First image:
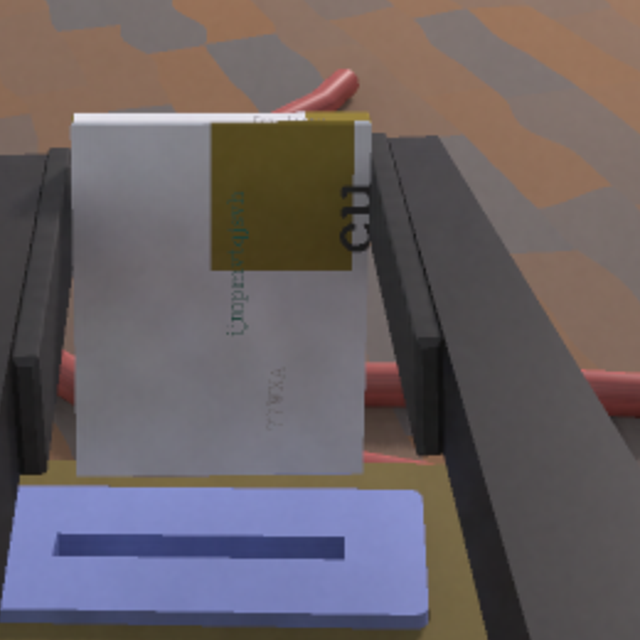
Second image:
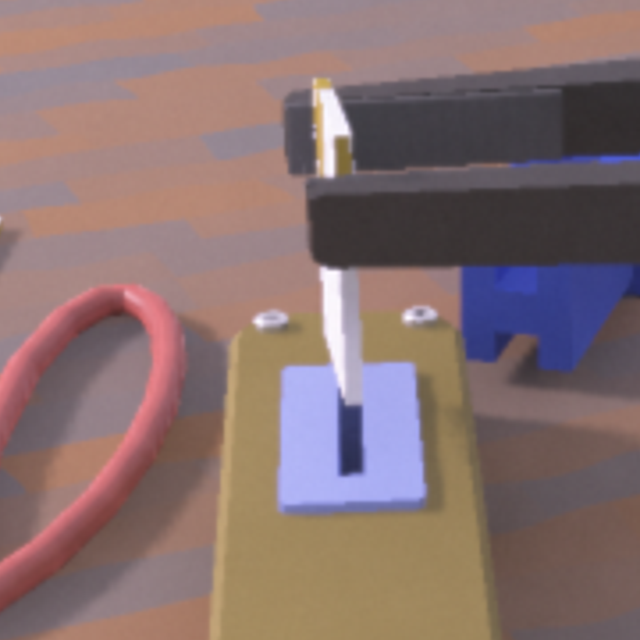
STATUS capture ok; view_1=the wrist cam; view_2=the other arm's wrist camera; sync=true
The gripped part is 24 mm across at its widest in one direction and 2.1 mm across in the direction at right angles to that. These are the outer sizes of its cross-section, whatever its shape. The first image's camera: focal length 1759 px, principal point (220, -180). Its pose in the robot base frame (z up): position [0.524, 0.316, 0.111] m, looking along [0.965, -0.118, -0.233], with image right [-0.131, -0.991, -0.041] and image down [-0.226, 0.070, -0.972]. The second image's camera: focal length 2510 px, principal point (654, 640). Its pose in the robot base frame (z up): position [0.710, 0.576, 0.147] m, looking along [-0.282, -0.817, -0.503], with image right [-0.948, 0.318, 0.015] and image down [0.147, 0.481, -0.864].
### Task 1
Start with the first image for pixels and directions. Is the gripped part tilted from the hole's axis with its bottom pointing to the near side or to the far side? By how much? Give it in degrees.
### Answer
0 degrees
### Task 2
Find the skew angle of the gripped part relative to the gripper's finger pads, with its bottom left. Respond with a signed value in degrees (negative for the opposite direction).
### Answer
3
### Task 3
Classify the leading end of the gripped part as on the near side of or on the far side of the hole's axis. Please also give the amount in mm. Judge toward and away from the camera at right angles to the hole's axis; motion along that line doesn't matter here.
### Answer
0.2 mm to the far side
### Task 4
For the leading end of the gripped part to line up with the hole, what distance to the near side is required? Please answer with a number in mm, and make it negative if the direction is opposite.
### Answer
0.2
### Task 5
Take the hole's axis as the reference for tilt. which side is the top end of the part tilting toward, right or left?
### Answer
right
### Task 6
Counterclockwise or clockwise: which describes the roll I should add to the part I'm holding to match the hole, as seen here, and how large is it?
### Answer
Clockwise, 5°.
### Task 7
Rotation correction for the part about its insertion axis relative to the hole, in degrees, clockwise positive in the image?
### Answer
+5
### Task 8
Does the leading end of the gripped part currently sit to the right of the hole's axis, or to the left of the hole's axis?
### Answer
Right
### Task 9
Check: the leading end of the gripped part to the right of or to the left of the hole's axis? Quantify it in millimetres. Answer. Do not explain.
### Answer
2.1 mm right
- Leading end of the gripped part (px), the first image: (219, 469)
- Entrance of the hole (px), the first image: (198, 546)
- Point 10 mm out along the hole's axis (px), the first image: (193, 442)
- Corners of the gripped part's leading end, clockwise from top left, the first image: (78, 463), (360, 461), (362, 475), (76, 478)
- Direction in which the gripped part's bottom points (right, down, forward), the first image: [0.00, 0.97, 0.24]
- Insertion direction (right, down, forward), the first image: [0.04, 0.97, 0.23]
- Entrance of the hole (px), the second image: (350, 429)
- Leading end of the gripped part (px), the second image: (343, 368)
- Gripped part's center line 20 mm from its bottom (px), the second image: (336, 207)
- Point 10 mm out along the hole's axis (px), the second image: (346, 353)
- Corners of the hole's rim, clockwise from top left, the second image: (336, 387), (361, 386), (364, 474), (338, 475)
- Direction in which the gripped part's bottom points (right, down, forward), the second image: [-0.01, 0.89, 0.46]
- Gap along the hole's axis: 7.2 mm
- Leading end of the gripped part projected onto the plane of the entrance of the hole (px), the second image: (346, 422)
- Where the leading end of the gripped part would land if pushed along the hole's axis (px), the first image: (223, 543)
